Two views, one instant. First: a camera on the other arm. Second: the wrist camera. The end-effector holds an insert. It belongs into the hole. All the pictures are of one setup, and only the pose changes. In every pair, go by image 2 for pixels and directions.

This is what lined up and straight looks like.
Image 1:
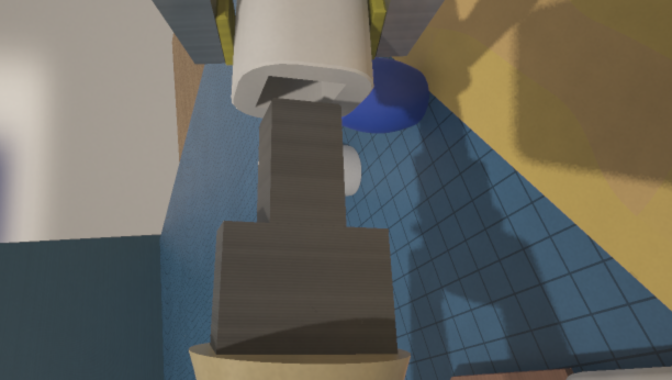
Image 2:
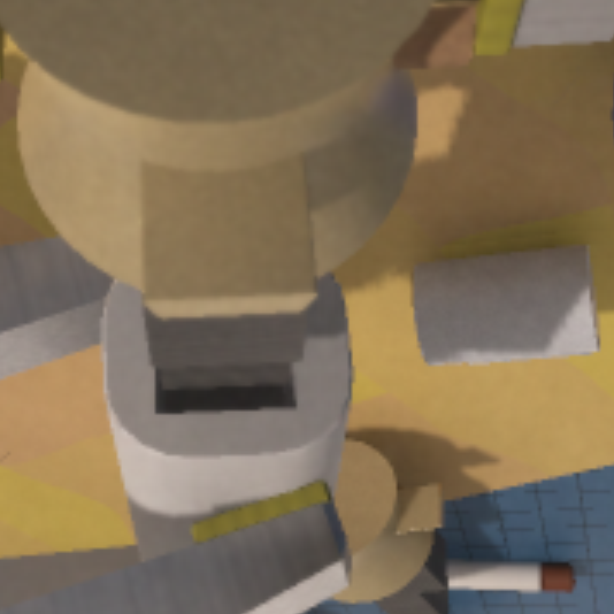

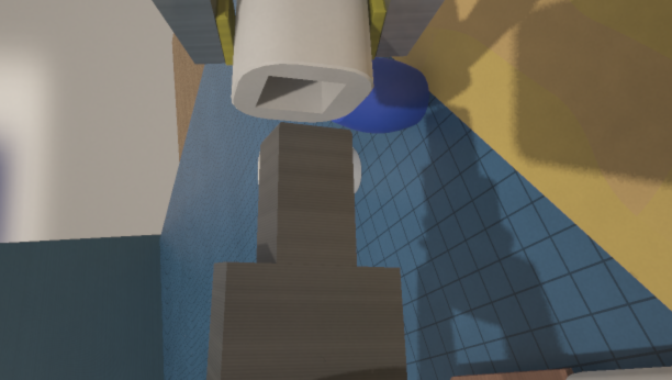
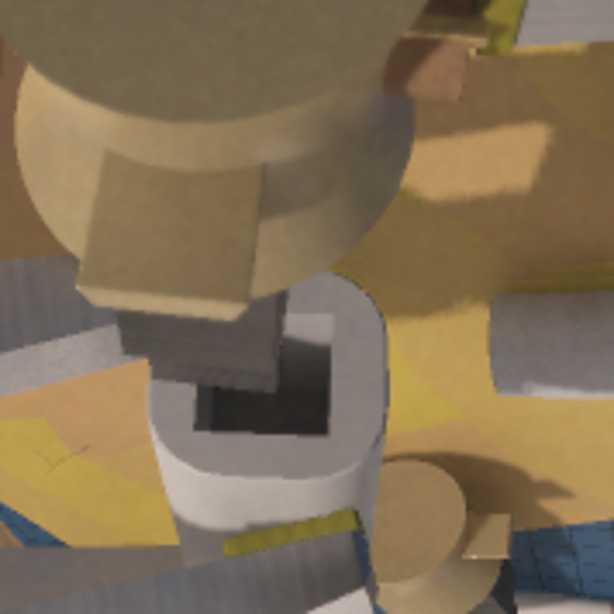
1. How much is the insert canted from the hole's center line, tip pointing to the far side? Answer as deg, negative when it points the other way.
0.3
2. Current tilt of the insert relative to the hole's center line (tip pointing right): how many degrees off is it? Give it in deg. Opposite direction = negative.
-2.3
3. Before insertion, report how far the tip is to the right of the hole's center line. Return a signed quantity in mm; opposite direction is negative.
-4
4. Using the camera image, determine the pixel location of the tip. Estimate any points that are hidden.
[221, 332]
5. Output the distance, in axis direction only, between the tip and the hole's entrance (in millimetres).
9 mm

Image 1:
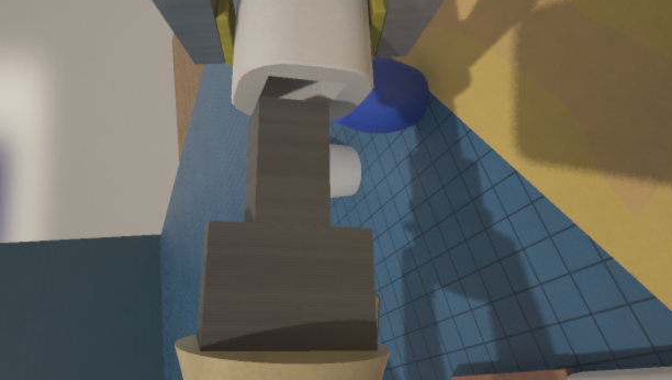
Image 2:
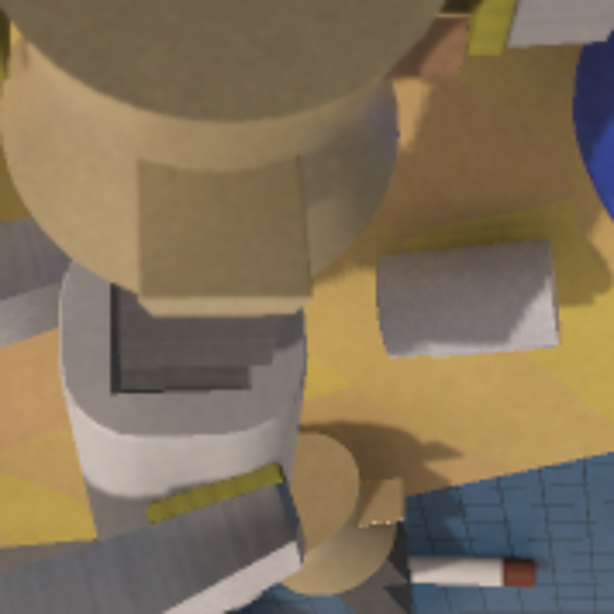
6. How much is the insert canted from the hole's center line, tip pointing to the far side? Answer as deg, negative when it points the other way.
0.0
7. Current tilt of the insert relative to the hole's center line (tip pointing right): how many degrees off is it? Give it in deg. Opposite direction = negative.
-3.1
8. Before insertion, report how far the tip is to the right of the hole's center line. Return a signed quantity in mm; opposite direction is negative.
0
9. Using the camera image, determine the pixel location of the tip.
[181, 334]
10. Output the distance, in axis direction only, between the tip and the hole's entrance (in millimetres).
3 mm

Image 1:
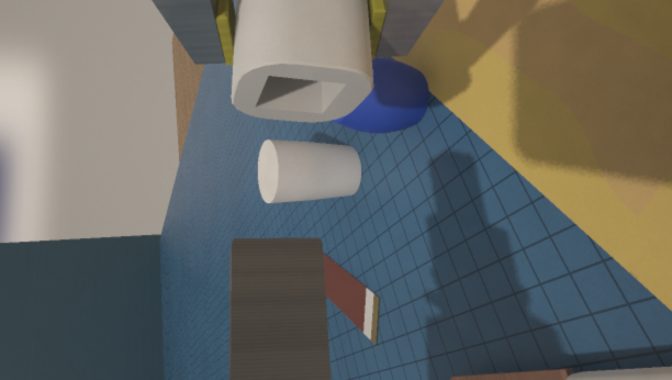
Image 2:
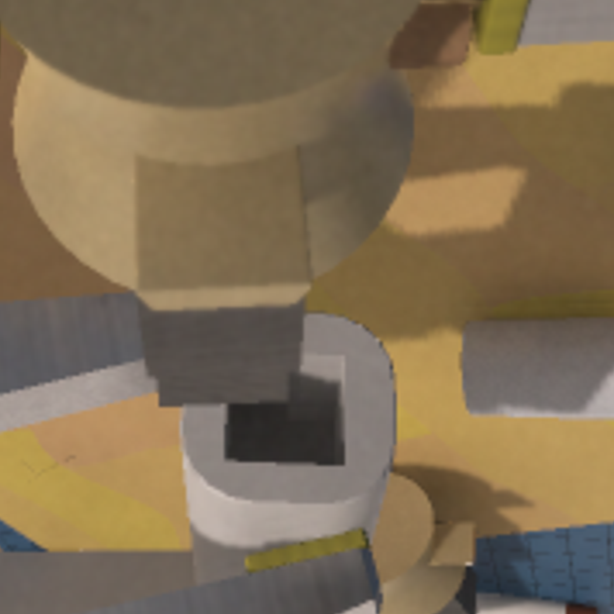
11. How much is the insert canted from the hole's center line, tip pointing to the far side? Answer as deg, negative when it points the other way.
-2.3
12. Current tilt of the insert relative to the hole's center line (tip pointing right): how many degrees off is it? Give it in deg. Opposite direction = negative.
0.2
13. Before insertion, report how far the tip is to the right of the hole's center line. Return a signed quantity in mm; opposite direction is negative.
-7
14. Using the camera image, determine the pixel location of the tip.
[220, 350]
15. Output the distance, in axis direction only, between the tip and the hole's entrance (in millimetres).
27 mm

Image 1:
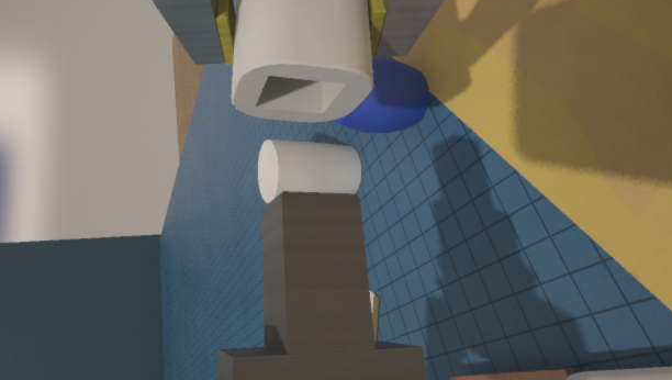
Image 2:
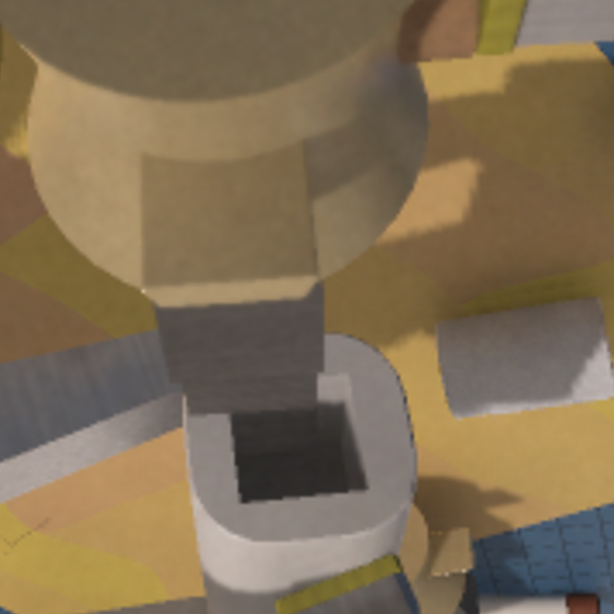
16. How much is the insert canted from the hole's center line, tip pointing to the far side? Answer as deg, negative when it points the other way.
-2.1
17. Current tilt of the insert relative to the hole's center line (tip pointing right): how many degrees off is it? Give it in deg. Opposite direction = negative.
1.9
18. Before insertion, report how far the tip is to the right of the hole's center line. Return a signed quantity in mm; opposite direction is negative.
-5
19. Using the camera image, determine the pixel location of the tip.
[249, 358]
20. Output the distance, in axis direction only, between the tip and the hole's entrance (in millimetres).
20 mm
